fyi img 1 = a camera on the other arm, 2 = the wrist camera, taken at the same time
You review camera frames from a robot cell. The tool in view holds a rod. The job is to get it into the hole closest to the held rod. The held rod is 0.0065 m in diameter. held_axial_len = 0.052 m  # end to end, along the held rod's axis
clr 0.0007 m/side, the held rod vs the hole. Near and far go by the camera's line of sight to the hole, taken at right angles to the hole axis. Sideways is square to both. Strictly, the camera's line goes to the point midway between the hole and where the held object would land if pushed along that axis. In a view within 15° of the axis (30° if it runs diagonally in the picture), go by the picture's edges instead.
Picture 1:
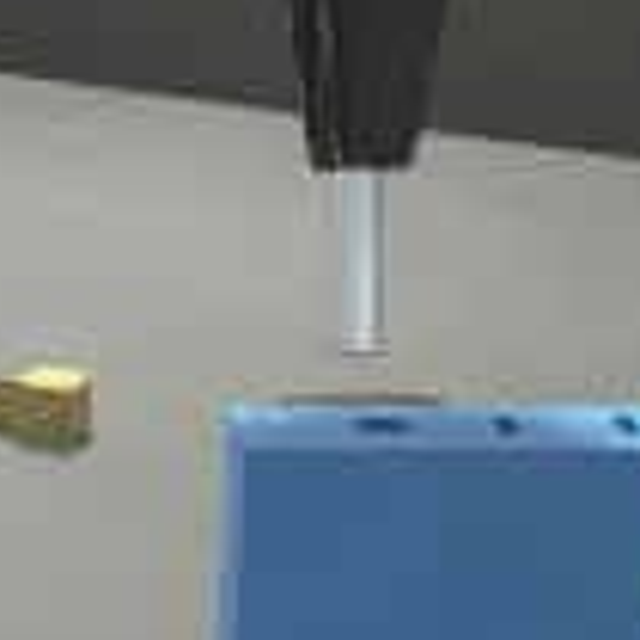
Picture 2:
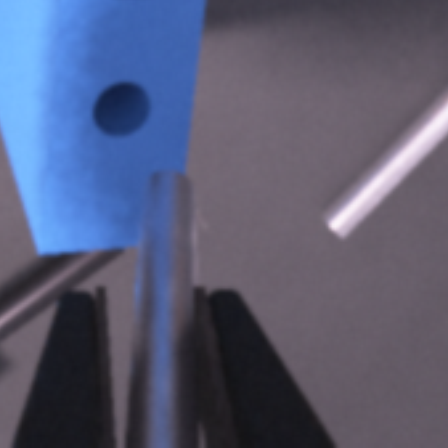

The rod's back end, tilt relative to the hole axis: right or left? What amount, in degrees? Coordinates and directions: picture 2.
17 degrees left
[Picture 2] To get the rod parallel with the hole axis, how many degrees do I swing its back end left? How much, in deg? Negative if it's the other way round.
-17
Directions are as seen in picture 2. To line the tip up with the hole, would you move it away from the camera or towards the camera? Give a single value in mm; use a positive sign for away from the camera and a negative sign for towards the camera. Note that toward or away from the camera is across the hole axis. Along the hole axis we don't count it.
-6.0
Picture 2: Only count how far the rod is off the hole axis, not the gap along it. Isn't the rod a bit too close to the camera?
No
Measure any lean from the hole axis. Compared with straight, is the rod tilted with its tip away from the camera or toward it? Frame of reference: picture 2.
It's tilted with its tip away from the camera.
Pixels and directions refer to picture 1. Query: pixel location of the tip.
[356, 352]
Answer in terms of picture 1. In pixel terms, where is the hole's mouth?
[383, 425]
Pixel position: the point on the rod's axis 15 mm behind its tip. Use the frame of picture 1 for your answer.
[356, 237]
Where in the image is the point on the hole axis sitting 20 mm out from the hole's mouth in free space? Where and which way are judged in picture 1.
[394, 280]
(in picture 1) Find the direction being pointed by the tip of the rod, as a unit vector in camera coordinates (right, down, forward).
[0.02, 0.99, 0.12]
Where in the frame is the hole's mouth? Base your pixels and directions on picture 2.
[121, 109]
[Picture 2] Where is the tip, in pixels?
[168, 193]
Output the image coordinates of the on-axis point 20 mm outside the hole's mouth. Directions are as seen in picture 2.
[172, 202]
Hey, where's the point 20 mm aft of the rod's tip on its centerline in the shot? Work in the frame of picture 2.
[165, 311]
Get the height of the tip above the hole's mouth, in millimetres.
11.1
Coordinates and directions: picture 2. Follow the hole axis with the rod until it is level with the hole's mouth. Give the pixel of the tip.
[141, 143]
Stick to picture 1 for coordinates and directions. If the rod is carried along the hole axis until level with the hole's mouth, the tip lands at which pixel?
[351, 432]
